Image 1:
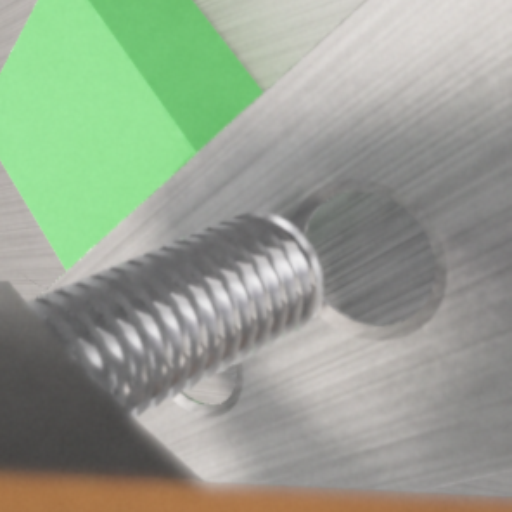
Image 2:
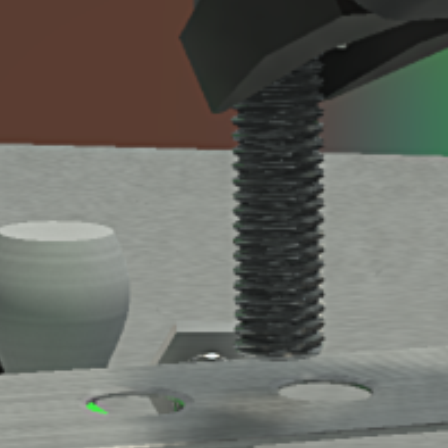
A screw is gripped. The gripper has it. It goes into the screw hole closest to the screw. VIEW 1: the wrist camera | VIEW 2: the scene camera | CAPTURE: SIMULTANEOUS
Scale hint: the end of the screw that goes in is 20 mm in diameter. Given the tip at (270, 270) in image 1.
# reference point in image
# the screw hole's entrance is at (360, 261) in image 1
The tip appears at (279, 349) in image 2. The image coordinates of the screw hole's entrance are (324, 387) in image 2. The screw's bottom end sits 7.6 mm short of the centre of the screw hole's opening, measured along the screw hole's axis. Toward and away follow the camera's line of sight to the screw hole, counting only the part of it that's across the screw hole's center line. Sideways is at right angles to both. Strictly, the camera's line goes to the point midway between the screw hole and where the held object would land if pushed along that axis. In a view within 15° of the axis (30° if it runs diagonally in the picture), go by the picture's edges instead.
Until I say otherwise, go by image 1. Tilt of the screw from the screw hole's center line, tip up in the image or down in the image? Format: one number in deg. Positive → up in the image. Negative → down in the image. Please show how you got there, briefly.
Tip at (270, 270)
30 mm back along its center line: (125, 337)
If it were straight, that would be at (127, 329)
The difference has a component of 6.5 px down in the image
At about 7.49 px/mm, that's 6.5 / 7.49 = 0.9 mm
Its rear end leans asin(0.9 / 30) = 2° that way, so its tip points up in the image
So: 2
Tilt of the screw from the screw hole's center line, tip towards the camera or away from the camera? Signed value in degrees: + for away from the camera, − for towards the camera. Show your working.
Tip at (270, 270)
30 mm back along its center line: (125, 337)
If it were straight, that would be at (127, 329)
The difference has a component of 5.4 px away from the camera
At about 4.64 px/mm, that's 5.4 / 4.64 = 1.2 mm
Its rear end leans asin(1.2 / 30) = 2° that way, so its tip points towards the camera
So: -2
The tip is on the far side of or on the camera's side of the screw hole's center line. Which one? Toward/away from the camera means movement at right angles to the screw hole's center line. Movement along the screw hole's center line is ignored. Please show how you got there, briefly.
Image 1: tip at (270, 270), screw hole at (360, 261)
Image 2: tip at (279, 349), screw hole at (324, 387)
Let g be the gap along the axis, d the offset away from image 1's camera, and s the offset downward in image 1
s ≈ -4.0 mm
In image 1 it looks 11.7 mm out along the axis: 0.58 g + 0.81 d + 0.02 s = 11.7
In image 2 it looks 7.7 mm out along the axis: 0.97 g - 0.07 d - 0.23 s = 7.7
Solving: g = 7.6 mm, d = 9.1 mm
So: Far side
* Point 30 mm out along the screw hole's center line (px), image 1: (224, 321)
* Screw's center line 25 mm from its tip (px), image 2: (278, 235)
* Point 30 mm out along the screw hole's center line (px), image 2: (328, 248)
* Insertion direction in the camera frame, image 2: [-0.02, 0.98, 0.17]
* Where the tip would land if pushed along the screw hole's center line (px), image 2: (278, 384)
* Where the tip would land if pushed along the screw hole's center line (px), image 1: (301, 257)
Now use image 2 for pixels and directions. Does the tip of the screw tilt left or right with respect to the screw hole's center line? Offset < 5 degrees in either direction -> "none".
none
